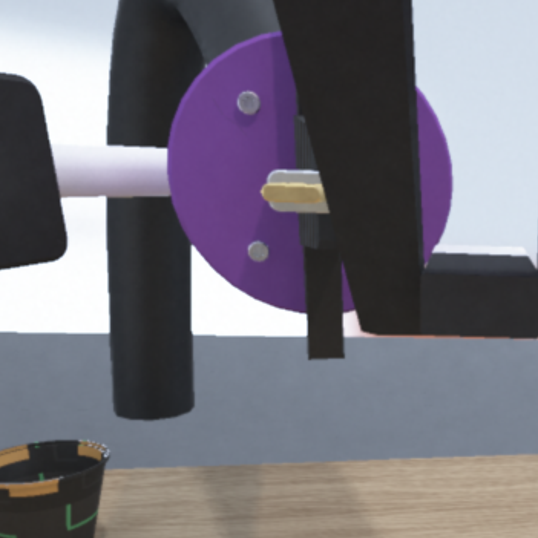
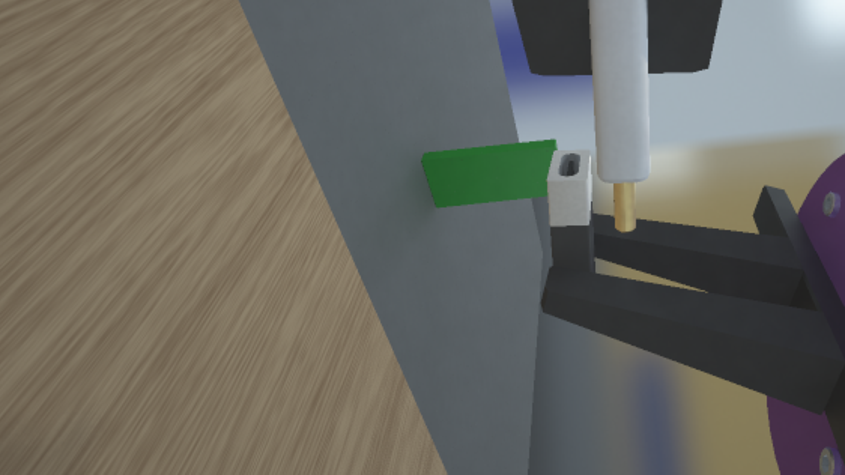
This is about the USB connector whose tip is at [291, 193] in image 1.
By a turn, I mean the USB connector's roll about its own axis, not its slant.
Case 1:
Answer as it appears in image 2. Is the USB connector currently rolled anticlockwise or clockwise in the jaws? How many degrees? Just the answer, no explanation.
0.0 deg

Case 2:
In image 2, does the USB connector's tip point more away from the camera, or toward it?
Away
